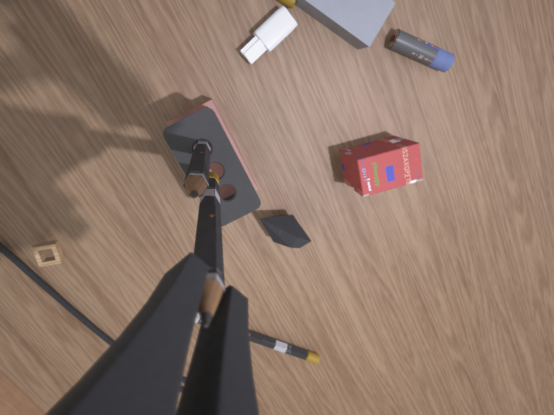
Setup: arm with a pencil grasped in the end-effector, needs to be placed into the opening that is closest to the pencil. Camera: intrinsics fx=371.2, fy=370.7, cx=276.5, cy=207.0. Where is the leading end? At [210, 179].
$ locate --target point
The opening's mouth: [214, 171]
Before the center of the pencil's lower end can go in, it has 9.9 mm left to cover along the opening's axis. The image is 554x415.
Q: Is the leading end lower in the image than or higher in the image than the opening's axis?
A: lower
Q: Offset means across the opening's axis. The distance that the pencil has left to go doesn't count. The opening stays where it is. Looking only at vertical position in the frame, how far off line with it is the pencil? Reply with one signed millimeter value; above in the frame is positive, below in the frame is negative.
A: -2 mm
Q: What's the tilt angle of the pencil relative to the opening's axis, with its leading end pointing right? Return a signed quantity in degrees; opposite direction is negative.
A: 0
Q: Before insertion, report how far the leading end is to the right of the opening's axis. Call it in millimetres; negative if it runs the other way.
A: -3
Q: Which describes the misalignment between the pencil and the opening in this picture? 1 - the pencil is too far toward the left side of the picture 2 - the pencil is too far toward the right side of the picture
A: 1
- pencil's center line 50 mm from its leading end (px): [209, 204]
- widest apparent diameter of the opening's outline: 17 px
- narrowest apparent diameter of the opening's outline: 16 px
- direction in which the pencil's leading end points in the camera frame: [-0.16, -0.31, 0.94]
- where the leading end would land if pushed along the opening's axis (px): [210, 175]
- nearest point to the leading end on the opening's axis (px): [214, 175]
